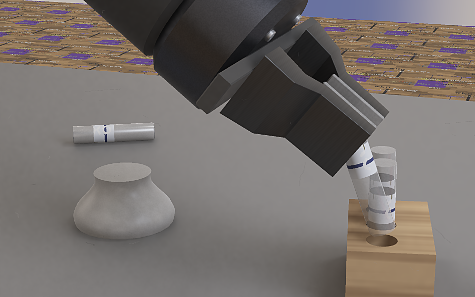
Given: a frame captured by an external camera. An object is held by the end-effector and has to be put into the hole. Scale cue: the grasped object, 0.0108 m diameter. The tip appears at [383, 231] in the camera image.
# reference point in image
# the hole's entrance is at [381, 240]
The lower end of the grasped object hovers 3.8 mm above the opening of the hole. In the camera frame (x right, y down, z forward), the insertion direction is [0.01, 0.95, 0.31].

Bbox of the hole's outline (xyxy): [366, 234, 397, 246]
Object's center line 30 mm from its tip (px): [359, 161]
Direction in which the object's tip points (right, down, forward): [0.33, 0.93, 0.17]
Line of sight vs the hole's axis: 67 degrees
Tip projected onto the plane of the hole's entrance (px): [382, 240]
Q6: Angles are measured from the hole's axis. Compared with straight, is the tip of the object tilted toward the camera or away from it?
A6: The tip is tilted 5° toward the camera.
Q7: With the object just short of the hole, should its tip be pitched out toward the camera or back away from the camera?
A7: Back away from the camera
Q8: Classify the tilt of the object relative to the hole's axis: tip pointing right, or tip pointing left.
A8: Right
